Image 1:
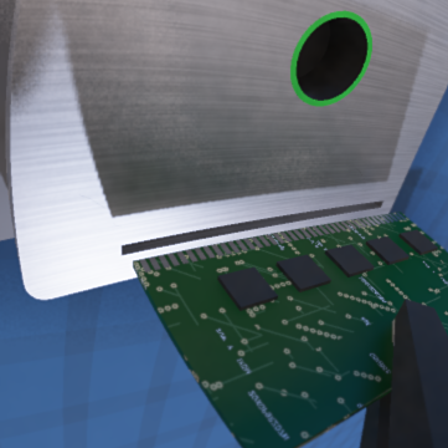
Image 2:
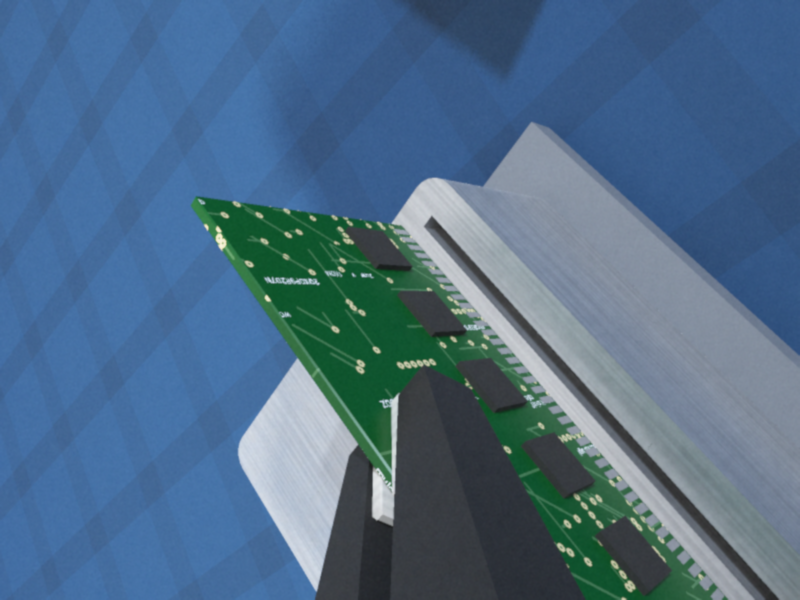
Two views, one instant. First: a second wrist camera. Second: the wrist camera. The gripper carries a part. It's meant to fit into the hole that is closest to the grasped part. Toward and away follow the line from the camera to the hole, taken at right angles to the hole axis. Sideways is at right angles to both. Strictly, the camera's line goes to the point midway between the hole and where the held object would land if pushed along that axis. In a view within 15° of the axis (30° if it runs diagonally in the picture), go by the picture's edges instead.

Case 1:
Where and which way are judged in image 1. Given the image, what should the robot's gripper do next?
Swing the part's rear end 2° toward the top of the picture, pivoting on its leading end. Shift the part 1.0 mm toward the bottom of the picture and 1.5 mm further from the camera. Then guide it straight in.
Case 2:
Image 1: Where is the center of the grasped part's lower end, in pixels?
[296, 230]
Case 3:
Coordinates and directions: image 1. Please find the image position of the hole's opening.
[279, 220]
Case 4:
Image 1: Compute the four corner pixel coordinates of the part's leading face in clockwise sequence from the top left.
[141, 257], [396, 212], [394, 216], [140, 264]
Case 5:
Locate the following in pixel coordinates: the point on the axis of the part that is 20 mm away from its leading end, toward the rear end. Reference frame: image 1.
[348, 285]
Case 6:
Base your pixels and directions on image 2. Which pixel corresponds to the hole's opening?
[579, 390]
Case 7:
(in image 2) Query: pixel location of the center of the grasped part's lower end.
[554, 406]
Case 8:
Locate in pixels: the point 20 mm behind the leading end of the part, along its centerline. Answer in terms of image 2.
[487, 422]
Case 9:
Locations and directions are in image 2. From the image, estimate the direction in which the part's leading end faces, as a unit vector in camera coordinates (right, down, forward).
[0.60, 0.01, 0.80]
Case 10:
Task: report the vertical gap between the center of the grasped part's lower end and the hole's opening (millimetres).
7.2
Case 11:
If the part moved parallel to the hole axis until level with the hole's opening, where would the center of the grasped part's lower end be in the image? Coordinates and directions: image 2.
[575, 400]
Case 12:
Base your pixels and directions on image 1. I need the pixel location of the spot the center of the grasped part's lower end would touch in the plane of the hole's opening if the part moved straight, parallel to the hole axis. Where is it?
[279, 214]
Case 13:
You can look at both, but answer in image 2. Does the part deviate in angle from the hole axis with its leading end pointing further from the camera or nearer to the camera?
further
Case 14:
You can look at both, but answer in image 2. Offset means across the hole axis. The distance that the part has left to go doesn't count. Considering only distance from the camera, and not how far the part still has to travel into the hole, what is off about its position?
It is too far from the camera
